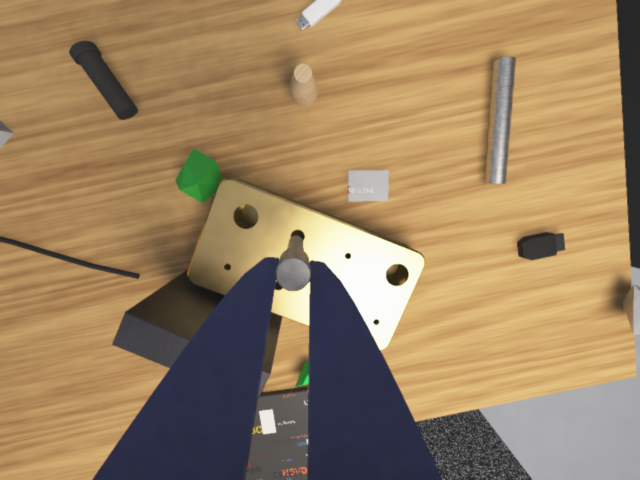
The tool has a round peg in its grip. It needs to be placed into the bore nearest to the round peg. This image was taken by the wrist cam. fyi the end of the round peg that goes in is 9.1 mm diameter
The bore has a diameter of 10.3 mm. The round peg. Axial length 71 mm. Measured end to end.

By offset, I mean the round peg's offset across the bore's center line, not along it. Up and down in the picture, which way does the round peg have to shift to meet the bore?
Down

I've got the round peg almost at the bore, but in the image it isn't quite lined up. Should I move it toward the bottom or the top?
bottom

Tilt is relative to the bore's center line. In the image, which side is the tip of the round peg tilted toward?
Left

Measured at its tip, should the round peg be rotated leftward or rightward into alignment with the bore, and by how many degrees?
Rightward, 1.6°

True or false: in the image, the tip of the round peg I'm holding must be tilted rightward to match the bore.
True
